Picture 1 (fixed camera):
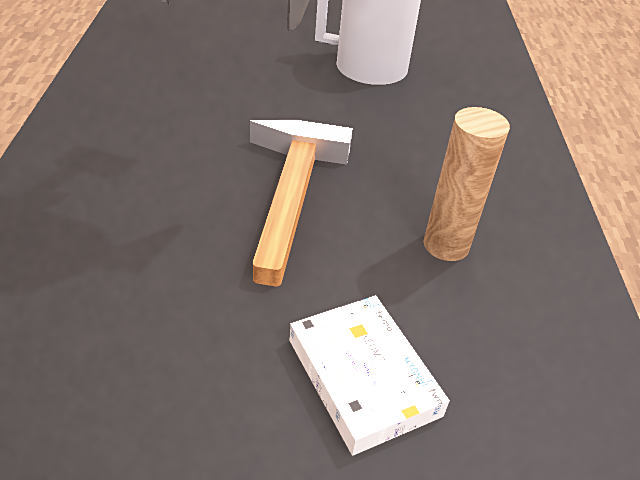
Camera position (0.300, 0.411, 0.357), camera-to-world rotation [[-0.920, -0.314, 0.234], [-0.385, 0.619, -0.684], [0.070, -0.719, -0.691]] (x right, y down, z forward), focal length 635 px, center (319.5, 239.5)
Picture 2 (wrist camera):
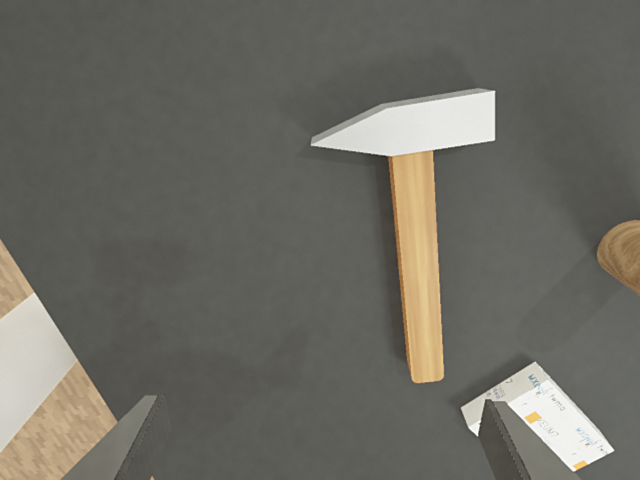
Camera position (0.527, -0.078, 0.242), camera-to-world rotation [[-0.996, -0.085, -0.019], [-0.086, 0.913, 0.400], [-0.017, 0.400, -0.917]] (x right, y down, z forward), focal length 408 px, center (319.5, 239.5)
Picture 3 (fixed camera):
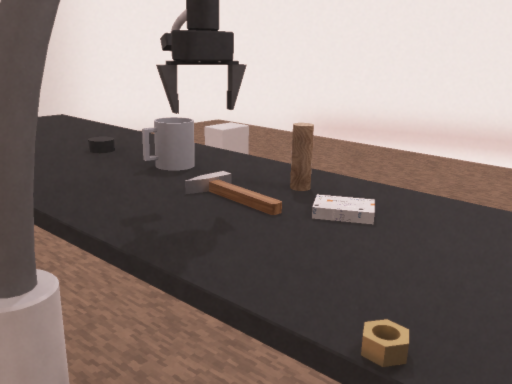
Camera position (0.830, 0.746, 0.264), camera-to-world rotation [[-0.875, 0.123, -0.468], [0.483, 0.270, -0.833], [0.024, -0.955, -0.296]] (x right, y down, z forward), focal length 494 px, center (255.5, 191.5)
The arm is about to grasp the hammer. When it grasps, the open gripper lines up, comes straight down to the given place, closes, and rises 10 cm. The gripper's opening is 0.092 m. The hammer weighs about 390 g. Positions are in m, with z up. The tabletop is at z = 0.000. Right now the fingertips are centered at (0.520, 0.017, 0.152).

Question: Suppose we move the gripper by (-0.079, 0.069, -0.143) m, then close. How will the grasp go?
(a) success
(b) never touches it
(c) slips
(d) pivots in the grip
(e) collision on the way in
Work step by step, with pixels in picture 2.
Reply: Open fingertips: (363, 332) and (497, 333)
Their height above the table: 0.009 m
Way in: clear.
The fingers overlap it by 0.009 m from their tips.
Width at the pads: 0.024 m
Once gripped, the pads press on it about 10° from head-on.
Weight: about 390 g
Center of mass: (414, 142), 0.131 m horizontally from the middle of where it's gripped
That's more twist than the pads can resist.
Answer: d

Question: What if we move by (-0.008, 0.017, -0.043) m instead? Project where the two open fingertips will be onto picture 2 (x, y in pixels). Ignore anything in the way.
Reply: (229, 361) and (455, 365)

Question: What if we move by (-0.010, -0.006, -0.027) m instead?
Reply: (224, 341) and (487, 344)

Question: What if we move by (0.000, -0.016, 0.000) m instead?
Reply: (165, 368) and (494, 373)
